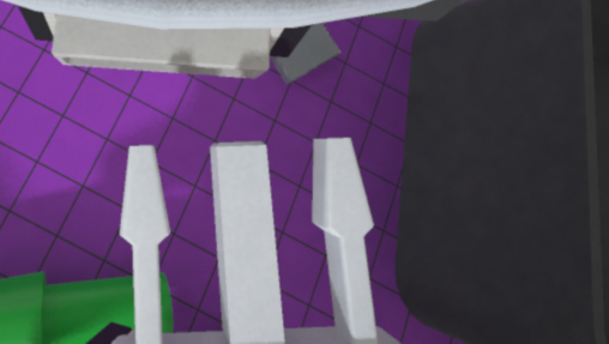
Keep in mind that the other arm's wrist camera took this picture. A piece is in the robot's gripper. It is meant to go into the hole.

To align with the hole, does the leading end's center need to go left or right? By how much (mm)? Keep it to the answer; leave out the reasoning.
left, 12.3 mm
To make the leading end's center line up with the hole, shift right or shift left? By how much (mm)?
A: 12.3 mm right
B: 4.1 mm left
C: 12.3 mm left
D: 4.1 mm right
C
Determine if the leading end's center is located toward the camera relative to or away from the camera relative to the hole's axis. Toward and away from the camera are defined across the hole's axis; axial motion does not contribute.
toward
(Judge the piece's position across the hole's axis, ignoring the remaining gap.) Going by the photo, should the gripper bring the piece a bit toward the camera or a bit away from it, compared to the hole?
A bit away from the camera, 12.7 mm.
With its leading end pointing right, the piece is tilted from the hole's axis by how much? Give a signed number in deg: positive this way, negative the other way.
-7
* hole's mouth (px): [158, 67]
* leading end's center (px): [236, 142]
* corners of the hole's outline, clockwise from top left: [60, 57], [259, 71], [251, 77], [67, 64]
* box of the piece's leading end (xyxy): [129, 137, 352, 146]
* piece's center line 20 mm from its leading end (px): [249, 304]
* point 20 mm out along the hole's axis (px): [150, 187]
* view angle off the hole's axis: 79 degrees
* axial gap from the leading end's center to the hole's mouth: 12.0 mm
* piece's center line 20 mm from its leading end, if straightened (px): [231, 304]
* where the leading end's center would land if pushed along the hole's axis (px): [239, 55]
